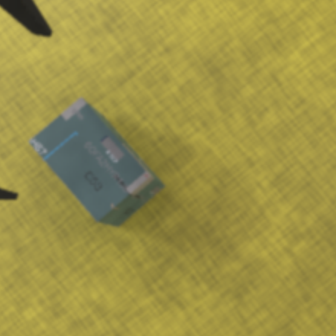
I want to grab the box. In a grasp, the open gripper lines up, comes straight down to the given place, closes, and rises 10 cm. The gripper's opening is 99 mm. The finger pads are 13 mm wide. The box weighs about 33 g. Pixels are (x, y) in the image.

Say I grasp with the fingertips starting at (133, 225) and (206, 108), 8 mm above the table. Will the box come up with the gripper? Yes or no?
No
